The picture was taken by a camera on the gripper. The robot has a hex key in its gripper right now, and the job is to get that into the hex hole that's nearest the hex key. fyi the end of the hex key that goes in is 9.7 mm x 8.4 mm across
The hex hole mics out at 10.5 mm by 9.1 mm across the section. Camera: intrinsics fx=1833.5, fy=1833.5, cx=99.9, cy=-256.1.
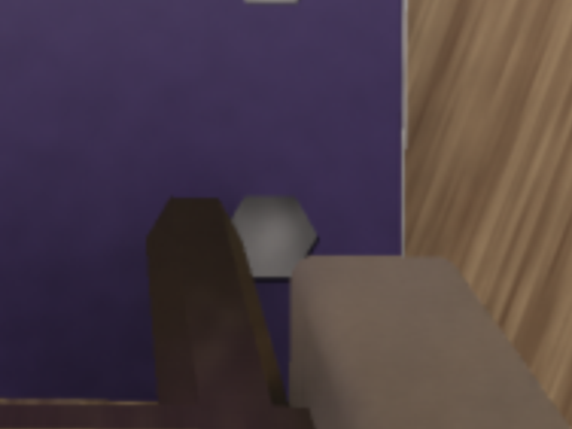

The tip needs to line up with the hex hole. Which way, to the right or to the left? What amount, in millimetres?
7.7 mm right
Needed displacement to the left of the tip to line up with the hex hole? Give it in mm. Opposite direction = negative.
-7.7
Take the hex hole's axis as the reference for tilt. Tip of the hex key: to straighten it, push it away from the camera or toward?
Toward
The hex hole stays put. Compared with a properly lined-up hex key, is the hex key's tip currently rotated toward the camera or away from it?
The tip is rotated 2° away from the camera.
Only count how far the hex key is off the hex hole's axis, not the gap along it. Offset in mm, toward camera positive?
3.9 mm
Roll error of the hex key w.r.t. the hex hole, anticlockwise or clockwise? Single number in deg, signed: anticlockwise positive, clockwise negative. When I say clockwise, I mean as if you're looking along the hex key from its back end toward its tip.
0
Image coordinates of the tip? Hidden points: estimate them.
(193, 237)
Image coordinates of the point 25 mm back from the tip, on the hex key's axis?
(206, 309)
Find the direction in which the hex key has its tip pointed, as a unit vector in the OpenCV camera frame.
[0.01, 0.02, 1.00]
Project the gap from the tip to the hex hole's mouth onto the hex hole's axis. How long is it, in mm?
8.0 mm
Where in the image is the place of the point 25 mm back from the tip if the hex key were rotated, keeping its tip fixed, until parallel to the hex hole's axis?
(203, 319)
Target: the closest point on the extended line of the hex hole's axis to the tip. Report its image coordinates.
(275, 262)
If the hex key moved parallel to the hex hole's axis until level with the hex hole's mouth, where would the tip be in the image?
(190, 216)
